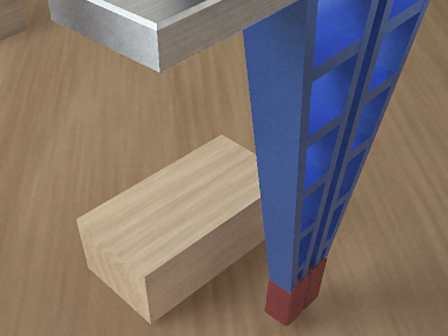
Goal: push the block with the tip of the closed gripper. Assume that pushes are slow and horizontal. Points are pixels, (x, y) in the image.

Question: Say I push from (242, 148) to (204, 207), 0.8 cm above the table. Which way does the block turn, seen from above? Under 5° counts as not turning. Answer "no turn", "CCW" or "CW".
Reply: no turn

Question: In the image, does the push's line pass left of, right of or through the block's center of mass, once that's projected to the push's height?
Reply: Through it

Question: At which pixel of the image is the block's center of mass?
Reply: (188, 222)

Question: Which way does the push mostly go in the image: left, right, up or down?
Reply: down
